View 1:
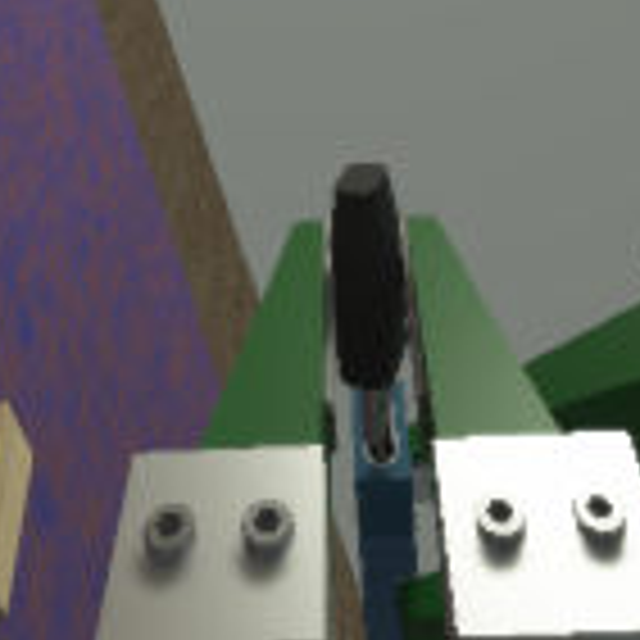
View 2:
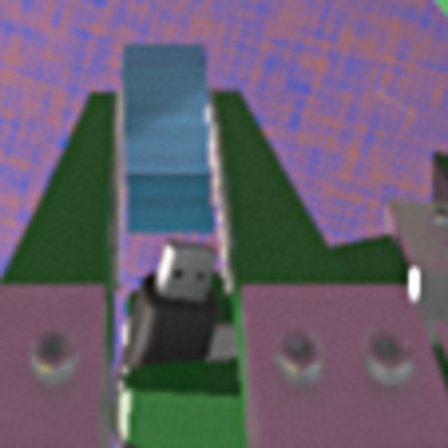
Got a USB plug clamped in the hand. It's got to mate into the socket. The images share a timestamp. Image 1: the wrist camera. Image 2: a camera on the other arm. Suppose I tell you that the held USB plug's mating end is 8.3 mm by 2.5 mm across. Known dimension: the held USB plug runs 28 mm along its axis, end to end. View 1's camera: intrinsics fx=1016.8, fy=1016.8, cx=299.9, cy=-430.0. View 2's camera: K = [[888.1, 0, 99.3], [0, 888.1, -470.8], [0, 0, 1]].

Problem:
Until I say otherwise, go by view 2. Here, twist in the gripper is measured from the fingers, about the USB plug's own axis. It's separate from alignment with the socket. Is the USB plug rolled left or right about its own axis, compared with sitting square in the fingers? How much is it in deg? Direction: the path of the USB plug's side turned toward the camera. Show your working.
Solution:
Across its leading end, its midline runs from (167, 242) to (217, 249)
Square in the fingers, that would run from (166, 237) to (218, 254)
So it's rolled about 15° right
Answer: 15° right

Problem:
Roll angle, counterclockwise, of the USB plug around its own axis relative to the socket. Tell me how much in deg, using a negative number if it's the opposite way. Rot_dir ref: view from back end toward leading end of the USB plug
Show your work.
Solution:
Across its leading end, its midline runs from (167, 242) to (217, 249)
Matched to the socket, that would run from (166, 237) to (218, 254)
So it's rolled about 15° clockwise
Answer: -15

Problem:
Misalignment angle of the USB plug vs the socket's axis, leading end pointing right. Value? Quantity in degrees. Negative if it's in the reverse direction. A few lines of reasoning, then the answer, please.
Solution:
Leading end at (192, 246)
10 mm back along its center line: (175, 313)
If it were straight, that would be at (195, 316)
The difference has a component of 20.0 px left
At about 6.62 px/mm, that's 20.0 / 6.62 = 3.0 mm
Its back end leans asin(3.0 / 10) = 17° that way, so its leading end points right
Answer: 17

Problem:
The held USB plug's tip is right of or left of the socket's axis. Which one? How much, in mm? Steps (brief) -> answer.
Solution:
Leading end at (192, 246), socket at (170, 218)
Gap along the axis ≈ 4.0 mm
Pushed straight in, it lands at (191, 217)
Its miss has a component of 21.4 px right
Scale that way ≈ 6.56 px/mm
Offset = 21.4 / 6.56 = 3.3 mm
Answer: 3.3 mm right
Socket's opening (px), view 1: (380, 428)
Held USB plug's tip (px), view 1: (378, 424)
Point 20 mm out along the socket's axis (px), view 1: (370, 288)
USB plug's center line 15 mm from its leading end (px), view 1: (369, 291)
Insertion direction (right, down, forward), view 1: [0.07, 0.99, 0.13]
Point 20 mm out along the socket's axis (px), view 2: (176, 360)
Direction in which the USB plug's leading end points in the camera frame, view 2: [0.26, -0.96, 0.07]
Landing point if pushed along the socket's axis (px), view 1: (380, 453)

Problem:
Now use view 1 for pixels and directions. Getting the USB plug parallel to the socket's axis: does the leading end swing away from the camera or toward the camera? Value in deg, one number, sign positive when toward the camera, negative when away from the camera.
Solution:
-18

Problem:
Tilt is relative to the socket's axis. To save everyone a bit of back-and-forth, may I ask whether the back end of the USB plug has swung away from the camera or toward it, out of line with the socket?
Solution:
Away

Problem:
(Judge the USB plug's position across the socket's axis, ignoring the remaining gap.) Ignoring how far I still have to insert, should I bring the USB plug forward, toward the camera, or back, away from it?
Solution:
I should bring it back.

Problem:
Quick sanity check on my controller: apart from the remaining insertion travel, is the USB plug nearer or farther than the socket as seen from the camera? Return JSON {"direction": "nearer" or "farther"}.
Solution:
{"direction": "nearer"}
